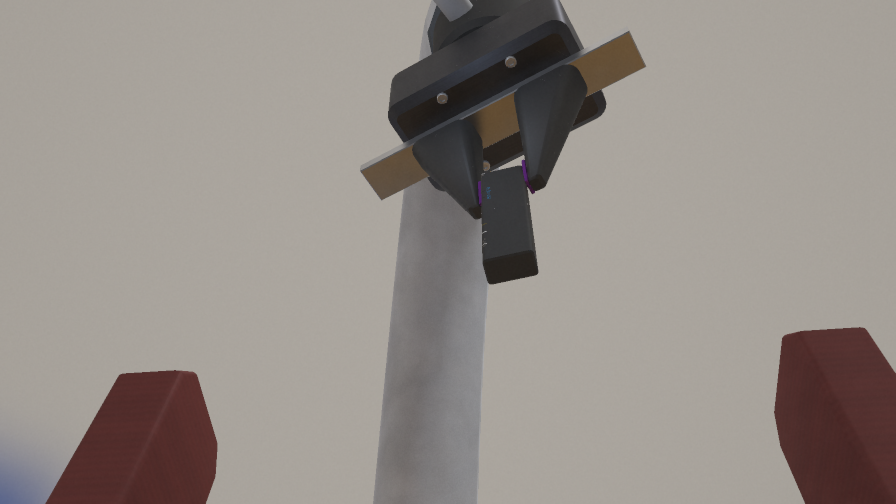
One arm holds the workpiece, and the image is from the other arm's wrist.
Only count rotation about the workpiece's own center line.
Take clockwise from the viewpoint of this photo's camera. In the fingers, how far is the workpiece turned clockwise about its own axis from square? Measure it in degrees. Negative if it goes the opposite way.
15
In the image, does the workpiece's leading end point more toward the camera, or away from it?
toward
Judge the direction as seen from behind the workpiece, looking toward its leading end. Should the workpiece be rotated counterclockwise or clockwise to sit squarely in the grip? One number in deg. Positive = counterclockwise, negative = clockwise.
-15
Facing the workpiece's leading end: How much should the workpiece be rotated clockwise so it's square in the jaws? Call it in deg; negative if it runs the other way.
-15
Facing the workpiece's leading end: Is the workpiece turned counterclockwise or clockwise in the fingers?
clockwise
